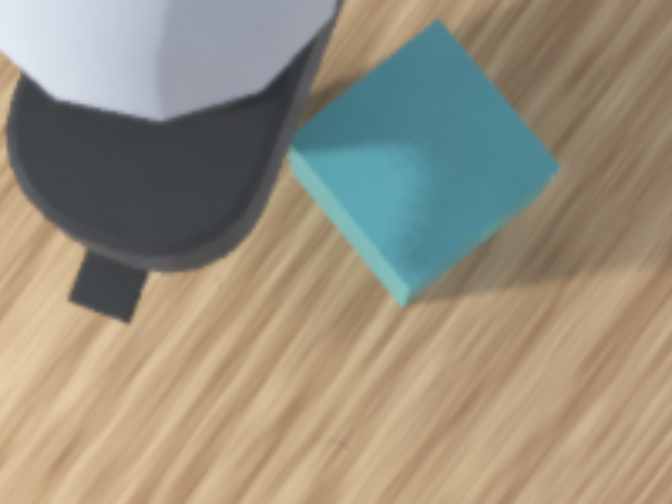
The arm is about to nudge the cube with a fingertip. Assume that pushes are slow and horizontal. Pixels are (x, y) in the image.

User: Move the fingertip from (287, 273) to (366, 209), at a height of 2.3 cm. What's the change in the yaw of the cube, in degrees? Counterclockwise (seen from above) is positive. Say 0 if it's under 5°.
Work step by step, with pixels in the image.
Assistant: In the image, it goes mostly right.
The center of mass is at (419, 169).
The push's line passes through the center of mass.
Pushing right, through the center of mass, slides it with almost no turn.
Answer: 0
